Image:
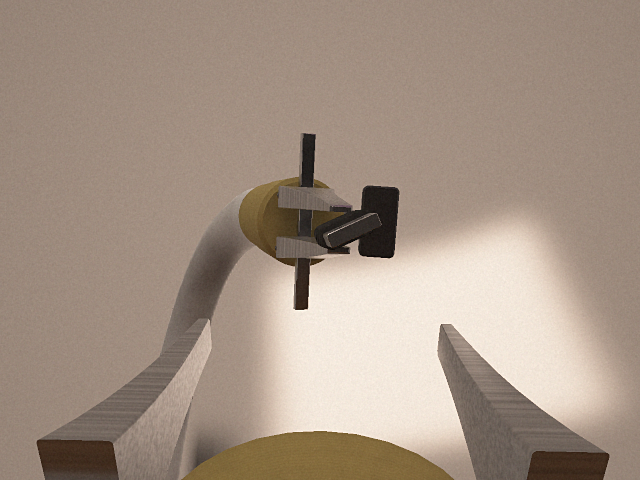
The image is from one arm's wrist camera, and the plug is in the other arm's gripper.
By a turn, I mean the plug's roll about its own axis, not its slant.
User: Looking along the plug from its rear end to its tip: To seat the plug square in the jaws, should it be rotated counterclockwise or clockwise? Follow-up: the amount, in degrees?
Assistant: 26° counterclockwise
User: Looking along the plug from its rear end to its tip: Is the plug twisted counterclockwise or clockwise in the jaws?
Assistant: clockwise
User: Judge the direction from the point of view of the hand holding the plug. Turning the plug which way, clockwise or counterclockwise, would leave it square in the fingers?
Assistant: counterclockwise
